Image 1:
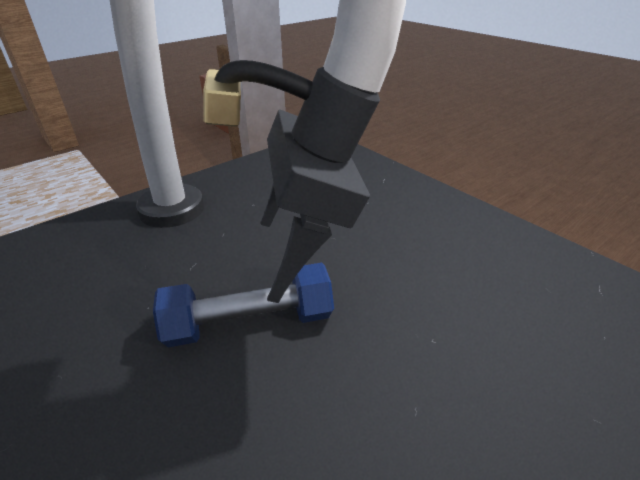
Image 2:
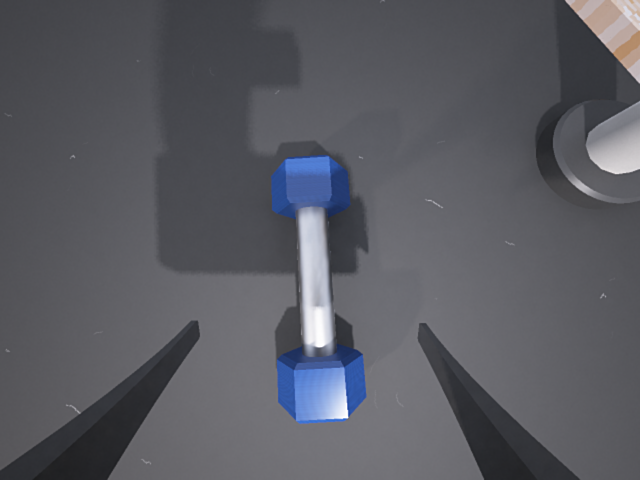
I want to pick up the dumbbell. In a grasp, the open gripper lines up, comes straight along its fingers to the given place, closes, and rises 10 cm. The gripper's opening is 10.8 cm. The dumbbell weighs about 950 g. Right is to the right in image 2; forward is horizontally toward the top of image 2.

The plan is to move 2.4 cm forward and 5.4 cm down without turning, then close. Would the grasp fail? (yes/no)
no

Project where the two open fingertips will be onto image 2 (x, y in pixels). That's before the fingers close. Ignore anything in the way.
(238, 280) and (389, 281)

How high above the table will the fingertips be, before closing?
2.6 cm

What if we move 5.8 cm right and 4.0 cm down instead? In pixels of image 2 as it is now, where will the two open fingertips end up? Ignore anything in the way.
(317, 317) and (487, 319)

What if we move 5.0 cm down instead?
(234, 315) and (391, 317)

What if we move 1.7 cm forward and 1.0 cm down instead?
(210, 291) and (409, 293)

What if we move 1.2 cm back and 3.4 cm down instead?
(224, 338) and (399, 340)
